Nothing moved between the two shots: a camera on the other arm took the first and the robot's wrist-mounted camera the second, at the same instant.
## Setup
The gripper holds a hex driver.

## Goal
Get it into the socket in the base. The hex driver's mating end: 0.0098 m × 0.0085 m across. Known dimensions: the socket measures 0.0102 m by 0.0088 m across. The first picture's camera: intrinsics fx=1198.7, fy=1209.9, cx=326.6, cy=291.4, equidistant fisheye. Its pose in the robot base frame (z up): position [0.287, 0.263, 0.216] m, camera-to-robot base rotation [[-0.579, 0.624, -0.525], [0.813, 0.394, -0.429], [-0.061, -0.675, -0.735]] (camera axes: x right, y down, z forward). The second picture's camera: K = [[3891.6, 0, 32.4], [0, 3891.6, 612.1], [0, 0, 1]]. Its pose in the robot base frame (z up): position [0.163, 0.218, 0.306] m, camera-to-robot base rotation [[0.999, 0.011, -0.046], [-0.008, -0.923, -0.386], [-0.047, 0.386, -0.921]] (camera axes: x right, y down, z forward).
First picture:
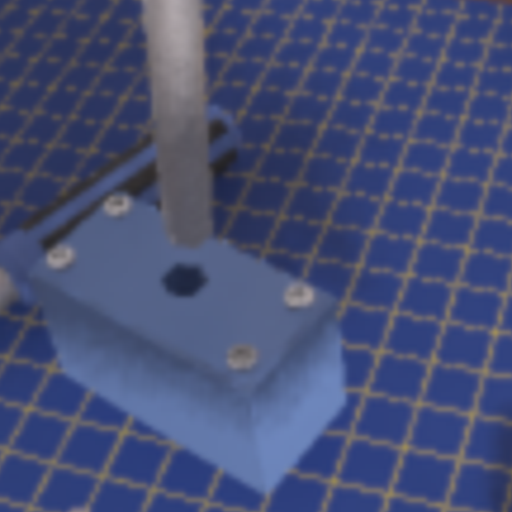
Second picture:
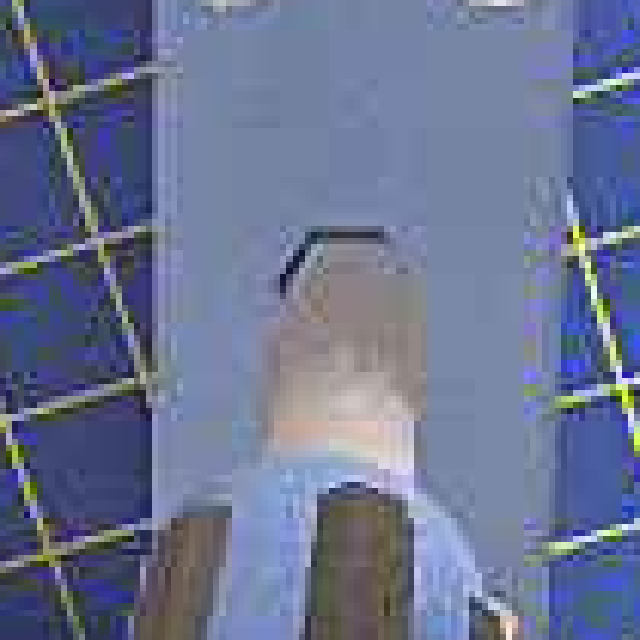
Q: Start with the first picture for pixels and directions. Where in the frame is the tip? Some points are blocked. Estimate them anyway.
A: (188, 234)
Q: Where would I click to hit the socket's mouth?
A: (184, 279)
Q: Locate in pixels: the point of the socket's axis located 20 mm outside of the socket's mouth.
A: (169, 209)
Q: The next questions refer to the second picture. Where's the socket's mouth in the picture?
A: (344, 285)
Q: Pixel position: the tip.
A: (351, 299)
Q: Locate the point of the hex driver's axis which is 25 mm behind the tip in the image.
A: (338, 398)
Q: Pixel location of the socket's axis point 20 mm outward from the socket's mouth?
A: (352, 376)
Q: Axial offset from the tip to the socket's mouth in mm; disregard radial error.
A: 15 mm
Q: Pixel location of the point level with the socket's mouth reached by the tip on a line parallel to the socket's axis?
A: (345, 233)
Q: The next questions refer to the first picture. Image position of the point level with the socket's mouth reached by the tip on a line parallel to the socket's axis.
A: (199, 287)
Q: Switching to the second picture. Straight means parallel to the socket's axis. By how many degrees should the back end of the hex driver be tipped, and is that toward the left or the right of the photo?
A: 3°, toward the right.
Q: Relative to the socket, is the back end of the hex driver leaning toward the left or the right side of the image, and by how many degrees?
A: Toward the left side, 3 degrees
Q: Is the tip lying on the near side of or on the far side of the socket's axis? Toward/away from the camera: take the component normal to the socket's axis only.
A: near side
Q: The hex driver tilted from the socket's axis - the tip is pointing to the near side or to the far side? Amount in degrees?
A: far side, 4°
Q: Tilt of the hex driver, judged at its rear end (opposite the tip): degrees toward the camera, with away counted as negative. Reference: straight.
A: 4°
